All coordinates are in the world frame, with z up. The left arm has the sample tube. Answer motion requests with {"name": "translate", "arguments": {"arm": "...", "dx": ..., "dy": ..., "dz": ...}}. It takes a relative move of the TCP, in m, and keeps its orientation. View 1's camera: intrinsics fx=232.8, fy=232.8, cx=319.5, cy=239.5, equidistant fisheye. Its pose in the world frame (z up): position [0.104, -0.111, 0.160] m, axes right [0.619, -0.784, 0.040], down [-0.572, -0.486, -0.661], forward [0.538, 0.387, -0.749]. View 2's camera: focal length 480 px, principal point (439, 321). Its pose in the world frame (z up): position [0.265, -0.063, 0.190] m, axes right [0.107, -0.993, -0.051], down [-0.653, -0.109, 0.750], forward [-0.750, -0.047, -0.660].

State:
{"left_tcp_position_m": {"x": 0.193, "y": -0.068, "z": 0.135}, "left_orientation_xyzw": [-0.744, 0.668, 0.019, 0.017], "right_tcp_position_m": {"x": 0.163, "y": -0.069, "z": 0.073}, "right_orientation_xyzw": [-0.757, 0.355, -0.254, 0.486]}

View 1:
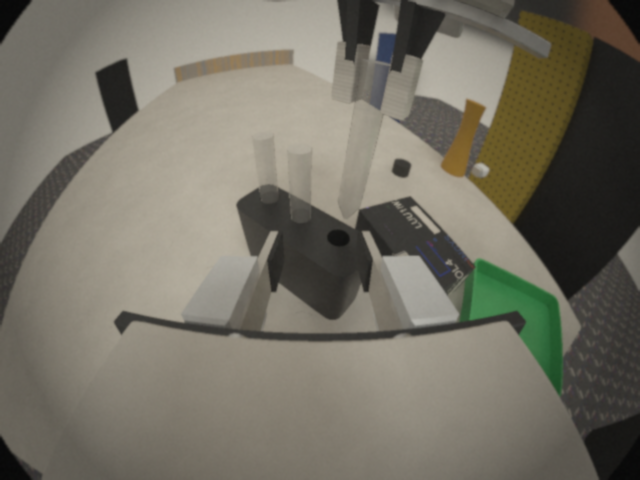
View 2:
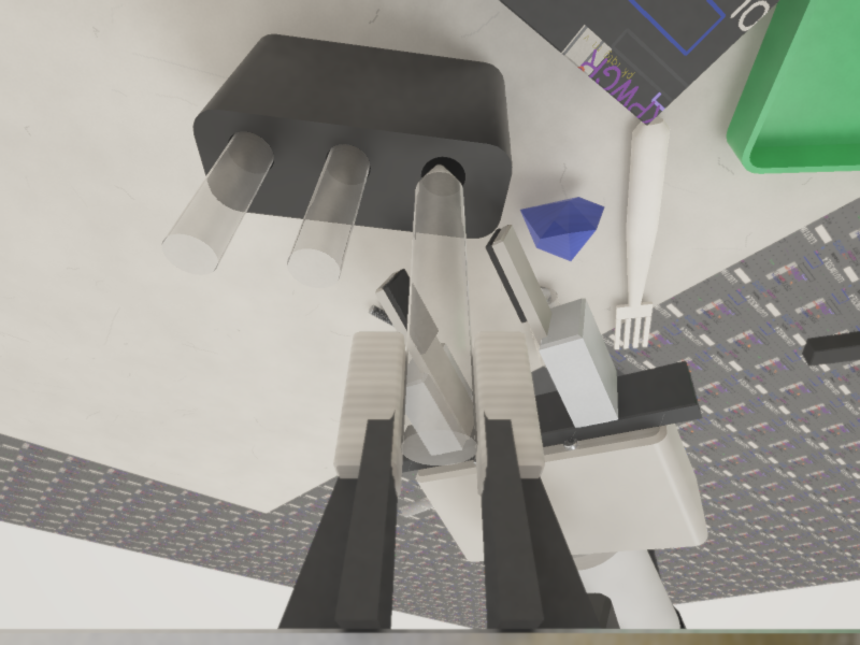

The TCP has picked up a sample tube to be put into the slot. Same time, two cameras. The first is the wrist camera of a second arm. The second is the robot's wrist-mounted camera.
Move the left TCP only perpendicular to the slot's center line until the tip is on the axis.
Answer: {"name": "translate", "arguments": {"arm": "left", "dx": -0.008, "dy": -0.002, "dz": 0.000}}
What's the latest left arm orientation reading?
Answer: [-0.744, 0.668, 0.019, 0.017]
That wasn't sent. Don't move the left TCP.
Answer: {"name": "translate", "arguments": {"arm": "left", "dx": 0.000, "dy": 0.000, "dz": 0.000}}
